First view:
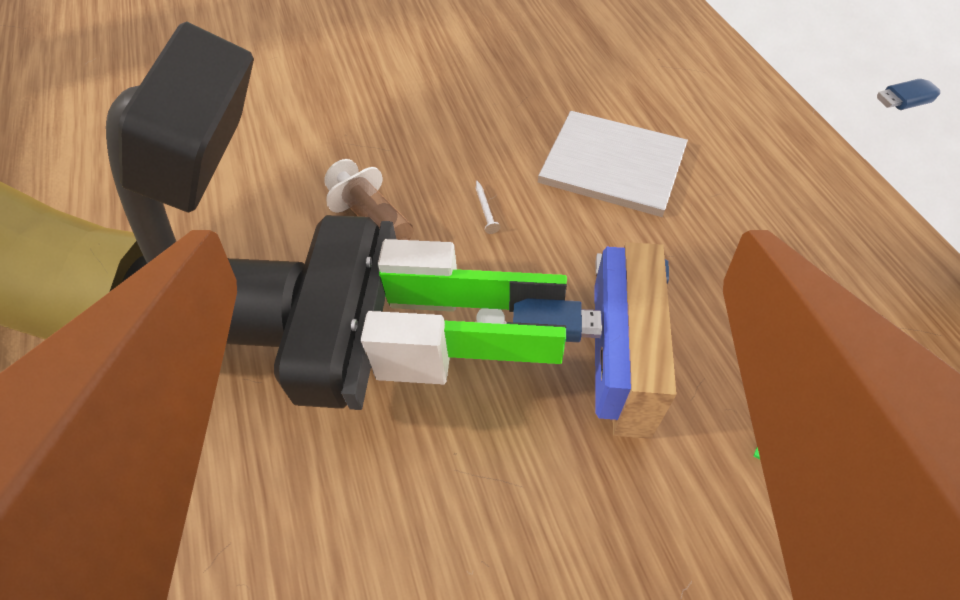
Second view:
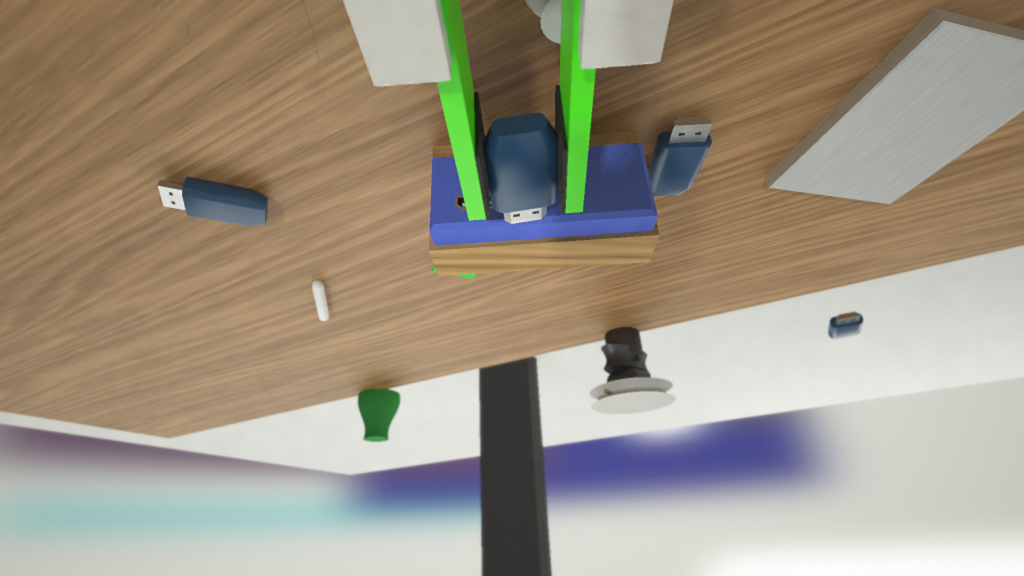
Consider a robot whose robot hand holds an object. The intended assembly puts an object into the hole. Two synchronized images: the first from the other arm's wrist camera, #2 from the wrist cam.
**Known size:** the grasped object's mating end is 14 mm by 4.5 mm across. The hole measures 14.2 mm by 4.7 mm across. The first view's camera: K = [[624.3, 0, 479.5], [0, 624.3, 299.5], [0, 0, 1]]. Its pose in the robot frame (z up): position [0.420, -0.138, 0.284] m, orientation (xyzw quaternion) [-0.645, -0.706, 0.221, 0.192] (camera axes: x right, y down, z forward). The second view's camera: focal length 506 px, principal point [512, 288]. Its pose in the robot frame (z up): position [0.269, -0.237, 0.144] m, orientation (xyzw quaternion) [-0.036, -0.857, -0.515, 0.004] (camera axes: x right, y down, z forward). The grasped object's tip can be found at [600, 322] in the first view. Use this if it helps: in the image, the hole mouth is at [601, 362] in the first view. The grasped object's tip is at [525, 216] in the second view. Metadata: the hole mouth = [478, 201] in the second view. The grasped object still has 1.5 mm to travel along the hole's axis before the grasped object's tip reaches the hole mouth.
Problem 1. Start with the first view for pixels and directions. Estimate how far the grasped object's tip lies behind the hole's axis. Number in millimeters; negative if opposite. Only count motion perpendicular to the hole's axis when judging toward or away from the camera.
+0.7
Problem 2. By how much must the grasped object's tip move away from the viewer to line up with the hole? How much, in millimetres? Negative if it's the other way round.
-0.7
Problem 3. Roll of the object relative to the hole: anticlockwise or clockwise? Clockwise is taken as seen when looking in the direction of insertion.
Anticlockwise
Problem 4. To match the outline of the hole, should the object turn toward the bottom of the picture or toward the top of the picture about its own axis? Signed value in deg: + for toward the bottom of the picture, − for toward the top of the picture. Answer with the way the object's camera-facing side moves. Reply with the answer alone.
+5.8
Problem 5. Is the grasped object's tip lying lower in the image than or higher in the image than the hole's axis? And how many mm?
17.7 mm higher
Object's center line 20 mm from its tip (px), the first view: [556, 320]
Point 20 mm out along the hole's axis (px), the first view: [556, 359]
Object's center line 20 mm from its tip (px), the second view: [522, 174]
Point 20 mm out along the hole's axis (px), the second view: [470, 161]
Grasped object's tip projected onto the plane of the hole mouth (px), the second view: [525, 219]
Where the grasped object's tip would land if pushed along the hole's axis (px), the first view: [604, 323]
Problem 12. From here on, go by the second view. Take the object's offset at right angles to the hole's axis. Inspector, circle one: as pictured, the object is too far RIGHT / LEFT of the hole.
Right
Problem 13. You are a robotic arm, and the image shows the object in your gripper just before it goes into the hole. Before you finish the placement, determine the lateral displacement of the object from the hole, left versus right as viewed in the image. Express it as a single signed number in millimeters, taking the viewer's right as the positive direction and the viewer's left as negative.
+14.9 mm
